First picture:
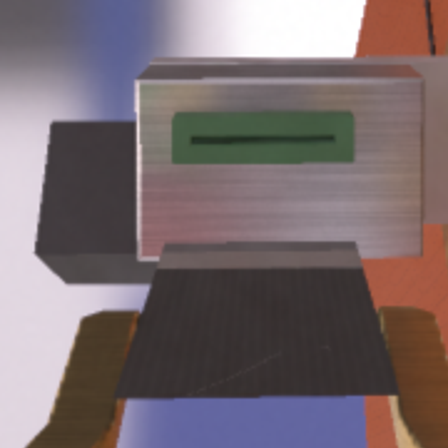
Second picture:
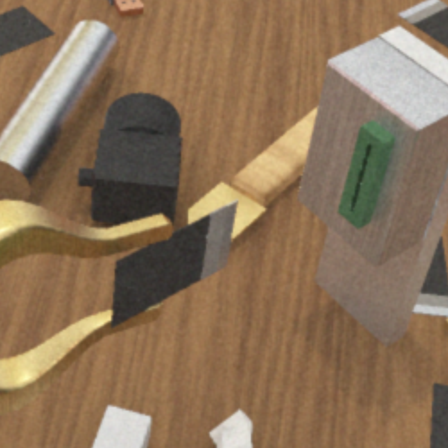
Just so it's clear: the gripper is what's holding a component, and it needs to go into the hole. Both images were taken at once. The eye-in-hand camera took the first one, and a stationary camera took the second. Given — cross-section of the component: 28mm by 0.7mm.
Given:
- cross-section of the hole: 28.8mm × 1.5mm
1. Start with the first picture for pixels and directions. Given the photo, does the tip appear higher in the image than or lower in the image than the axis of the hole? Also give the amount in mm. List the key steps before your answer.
Tip at [260, 244], hole at [263, 140]
Gap along the axis ≈ 48.8 mm
Pushed straight in, it lands at [262, 160]
Its miss has a component of 20.0 px toward the bottom of the picture
Scale that way ≈ 4.87 px/mm
Offset = 20.0 / 4.87 = 4.1 mm
Answer: lower, 4.1 mm
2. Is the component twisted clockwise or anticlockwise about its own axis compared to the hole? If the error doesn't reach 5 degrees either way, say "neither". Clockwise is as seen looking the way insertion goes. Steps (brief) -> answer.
Across its tip, its midline runs from [168, 244] to [352, 243]
Matched to the hole, that would run from [168, 244] to [352, 243]
So it's rolled about 0°
Answer: neither
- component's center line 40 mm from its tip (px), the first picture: [257, 382]
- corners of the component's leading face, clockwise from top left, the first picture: [168, 242], [352, 240], [352, 245], [168, 247]
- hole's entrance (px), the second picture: [359, 179]
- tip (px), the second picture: [231, 233]
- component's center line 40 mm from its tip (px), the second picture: [121, 292]
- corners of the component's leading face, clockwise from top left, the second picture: [236, 200], [238, 201], [226, 265], [225, 264]
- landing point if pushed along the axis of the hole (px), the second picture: [350, 171]
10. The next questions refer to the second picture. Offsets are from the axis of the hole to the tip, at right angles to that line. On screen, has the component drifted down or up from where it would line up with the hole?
Up
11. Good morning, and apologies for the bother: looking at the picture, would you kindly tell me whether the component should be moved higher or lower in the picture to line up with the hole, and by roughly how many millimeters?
Lower, by 3.6 mm
